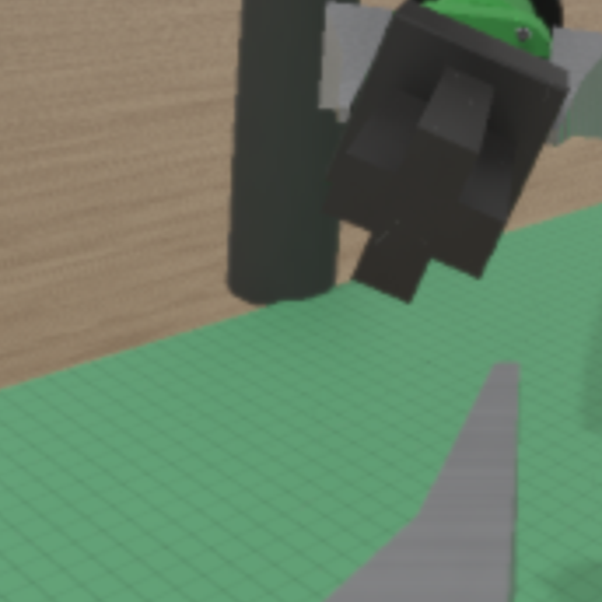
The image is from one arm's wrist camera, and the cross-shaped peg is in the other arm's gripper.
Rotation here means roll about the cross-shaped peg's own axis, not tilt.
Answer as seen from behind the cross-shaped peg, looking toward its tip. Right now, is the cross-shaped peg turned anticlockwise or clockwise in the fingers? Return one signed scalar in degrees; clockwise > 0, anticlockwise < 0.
-18

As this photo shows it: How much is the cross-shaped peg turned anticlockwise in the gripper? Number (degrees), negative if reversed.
-18

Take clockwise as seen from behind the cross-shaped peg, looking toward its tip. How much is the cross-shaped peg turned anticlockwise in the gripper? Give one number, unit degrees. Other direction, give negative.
18

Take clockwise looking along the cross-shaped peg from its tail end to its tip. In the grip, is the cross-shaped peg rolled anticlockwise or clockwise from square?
anticlockwise
